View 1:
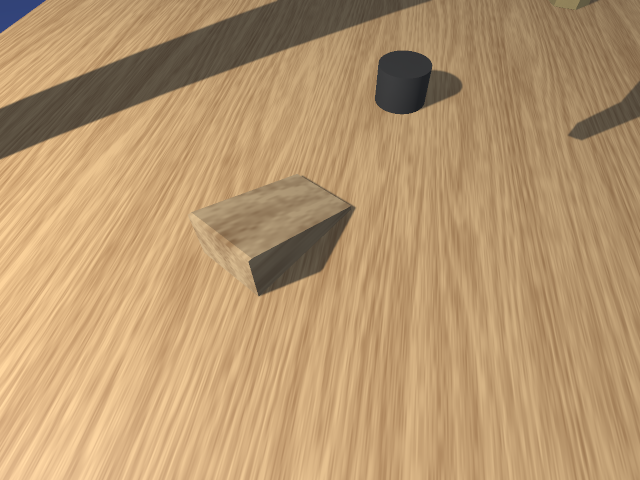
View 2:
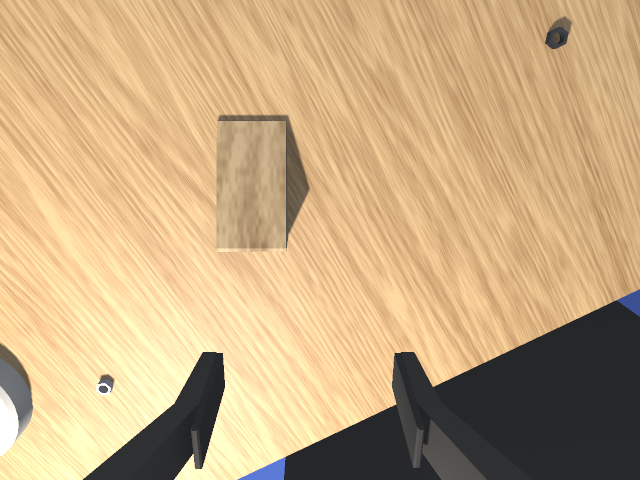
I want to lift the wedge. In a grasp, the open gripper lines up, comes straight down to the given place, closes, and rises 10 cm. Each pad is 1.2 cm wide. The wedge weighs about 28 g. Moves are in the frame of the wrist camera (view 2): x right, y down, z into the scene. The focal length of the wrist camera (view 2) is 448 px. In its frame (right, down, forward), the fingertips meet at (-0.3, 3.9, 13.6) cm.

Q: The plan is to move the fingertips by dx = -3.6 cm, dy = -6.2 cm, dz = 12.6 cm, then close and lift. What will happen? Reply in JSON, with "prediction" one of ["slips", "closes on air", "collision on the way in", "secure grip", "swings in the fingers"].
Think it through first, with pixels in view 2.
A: Open fingertips: (208, 200) and (295, 200)
Their height above the table: 1.6 cm
Way in: clear.
The fingers overlap it by 0.6 cm from their tips.
Width at the pads: 3.9 cm
Once gripped, the pads press on it head-on.
Weight: about 28 g
Center of mass: (253, 199), 0.1 cm horizontally from the middle of where it's gripped
The pads can hold that.
Answer: {"prediction": "secure grip"}
